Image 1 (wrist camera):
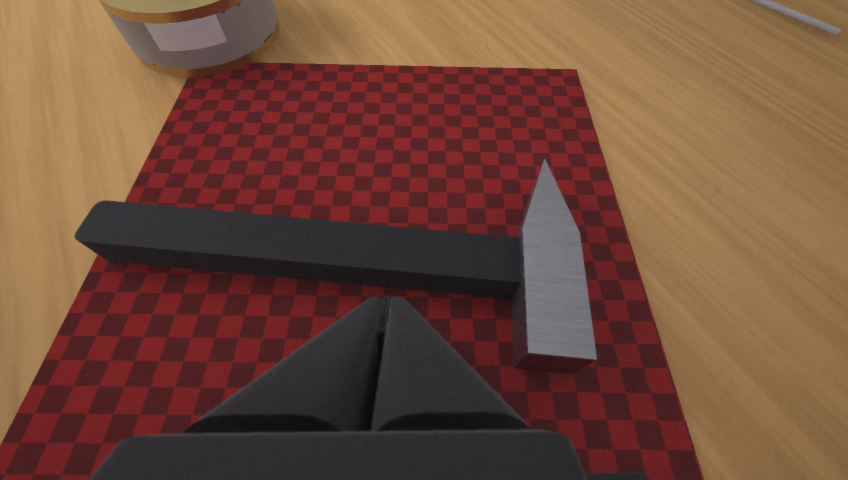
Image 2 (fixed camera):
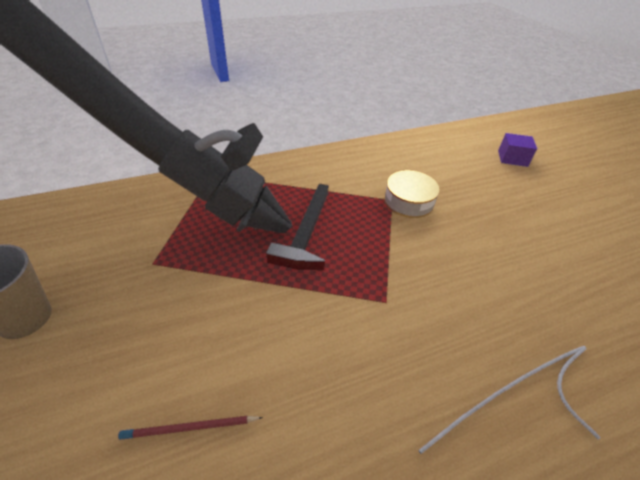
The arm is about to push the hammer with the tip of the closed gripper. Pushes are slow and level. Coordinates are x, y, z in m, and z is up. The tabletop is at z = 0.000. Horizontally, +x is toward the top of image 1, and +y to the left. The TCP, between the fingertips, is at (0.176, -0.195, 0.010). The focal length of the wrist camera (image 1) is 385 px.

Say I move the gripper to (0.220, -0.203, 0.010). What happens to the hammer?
It slides, and turns clockwise by about 30° (seen from above).

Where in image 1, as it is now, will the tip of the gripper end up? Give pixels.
(413, 213)

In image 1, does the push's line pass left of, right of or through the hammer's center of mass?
Left of it

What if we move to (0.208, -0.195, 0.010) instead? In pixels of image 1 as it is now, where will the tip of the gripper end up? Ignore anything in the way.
(391, 239)
